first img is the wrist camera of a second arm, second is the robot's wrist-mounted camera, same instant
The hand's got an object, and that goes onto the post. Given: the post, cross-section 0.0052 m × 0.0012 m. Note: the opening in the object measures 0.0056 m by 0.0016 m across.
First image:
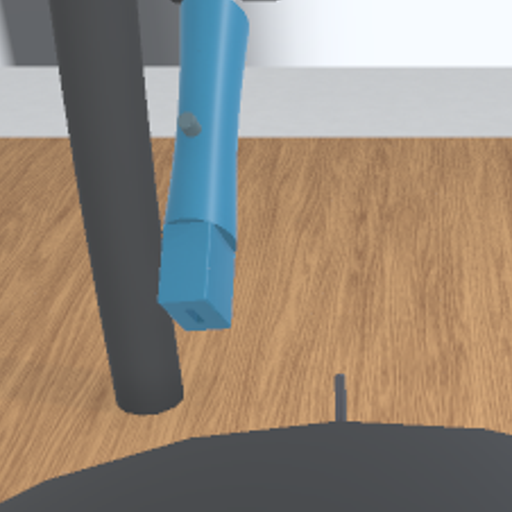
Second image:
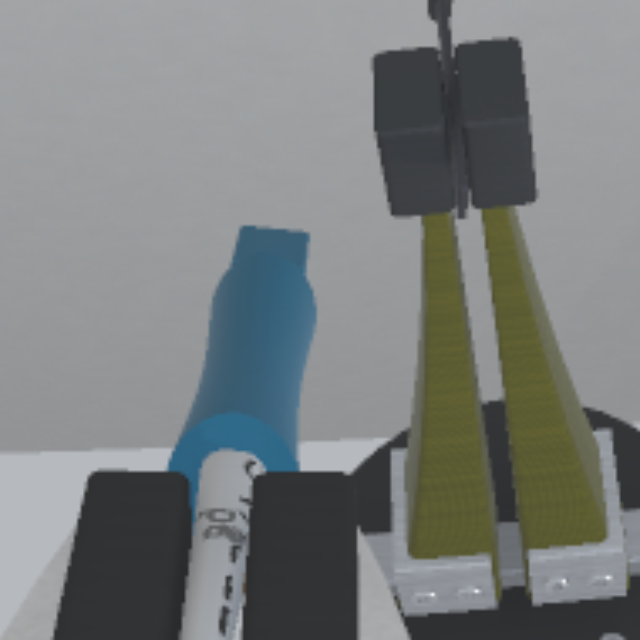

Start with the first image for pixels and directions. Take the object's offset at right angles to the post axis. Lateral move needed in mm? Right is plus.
24 mm
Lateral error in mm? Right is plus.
-24 mm
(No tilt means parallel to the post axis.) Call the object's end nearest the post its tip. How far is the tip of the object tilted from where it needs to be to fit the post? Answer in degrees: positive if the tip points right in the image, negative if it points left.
-3.0°
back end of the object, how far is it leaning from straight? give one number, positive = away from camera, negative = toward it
+21.1°
